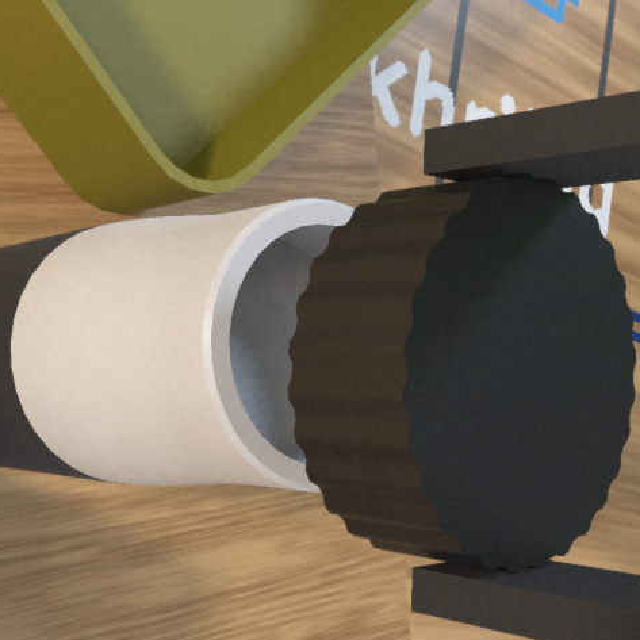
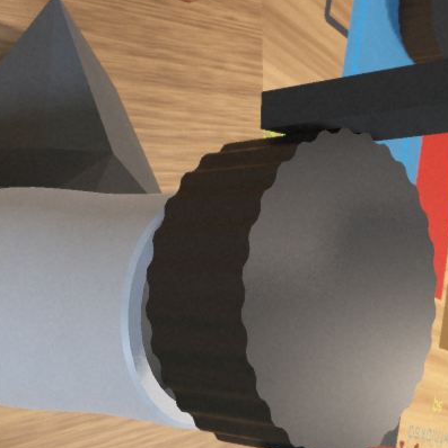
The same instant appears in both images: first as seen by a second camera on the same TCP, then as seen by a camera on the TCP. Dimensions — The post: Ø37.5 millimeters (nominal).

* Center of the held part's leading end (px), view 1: (421,371)
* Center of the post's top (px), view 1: (328,345)
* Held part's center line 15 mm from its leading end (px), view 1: (523,374)
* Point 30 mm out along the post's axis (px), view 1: (511,338)
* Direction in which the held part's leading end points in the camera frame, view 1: [-0.70, -0.04, 0.71]
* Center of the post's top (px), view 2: (208,311)
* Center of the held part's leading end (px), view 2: (257,293)
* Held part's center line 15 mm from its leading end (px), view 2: (343,295)
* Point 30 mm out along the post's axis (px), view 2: (378,324)
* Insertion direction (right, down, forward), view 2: [-0.75, -0.07, 0.65]
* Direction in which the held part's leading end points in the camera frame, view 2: [-0.70, -0.04, 0.71]
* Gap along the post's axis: 12.5 mm
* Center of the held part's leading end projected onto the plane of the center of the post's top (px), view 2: (191,289)
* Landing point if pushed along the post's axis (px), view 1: (352,372)
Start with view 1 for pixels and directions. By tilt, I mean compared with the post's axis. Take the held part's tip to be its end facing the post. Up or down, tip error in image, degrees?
Up 1.7°
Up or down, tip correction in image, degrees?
Down 1.7°
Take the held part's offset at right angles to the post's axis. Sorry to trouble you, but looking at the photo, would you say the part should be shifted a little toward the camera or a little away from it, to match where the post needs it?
toward
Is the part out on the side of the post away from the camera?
Yes
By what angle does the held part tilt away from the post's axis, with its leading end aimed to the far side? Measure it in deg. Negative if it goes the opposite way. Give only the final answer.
-4.1
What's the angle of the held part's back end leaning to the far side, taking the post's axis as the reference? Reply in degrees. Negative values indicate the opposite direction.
+4.1
